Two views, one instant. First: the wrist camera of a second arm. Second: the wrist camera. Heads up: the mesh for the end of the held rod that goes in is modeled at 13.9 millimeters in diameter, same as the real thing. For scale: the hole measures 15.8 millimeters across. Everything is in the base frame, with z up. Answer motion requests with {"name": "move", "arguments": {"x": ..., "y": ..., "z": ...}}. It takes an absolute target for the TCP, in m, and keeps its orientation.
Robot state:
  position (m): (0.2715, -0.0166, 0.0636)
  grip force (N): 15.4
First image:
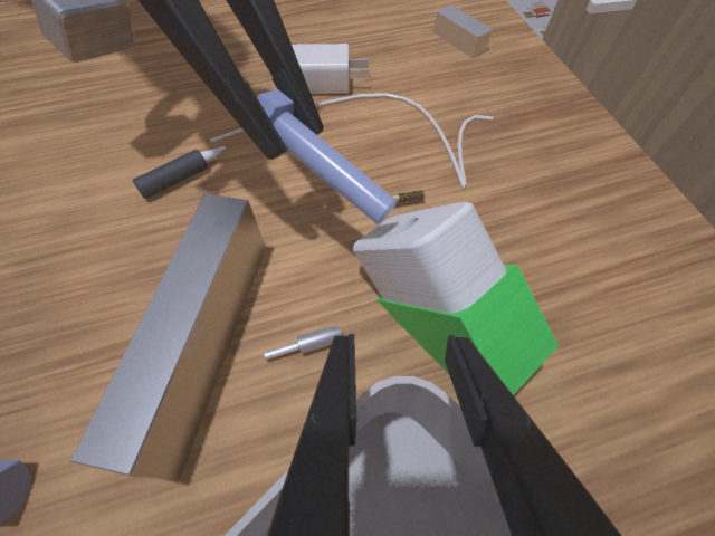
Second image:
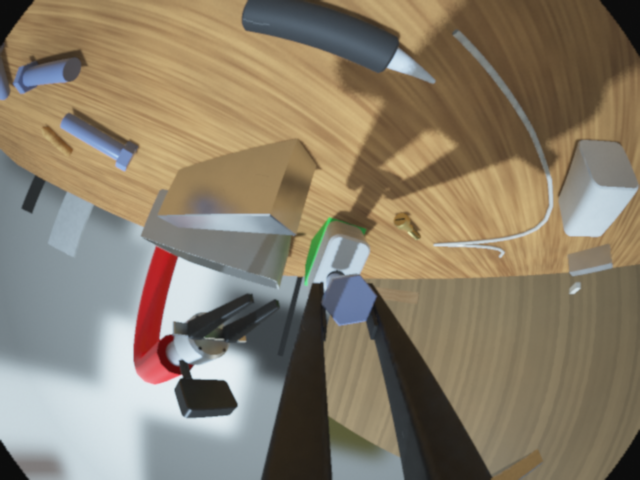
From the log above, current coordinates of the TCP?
(0.2715, -0.0166, 0.0636)
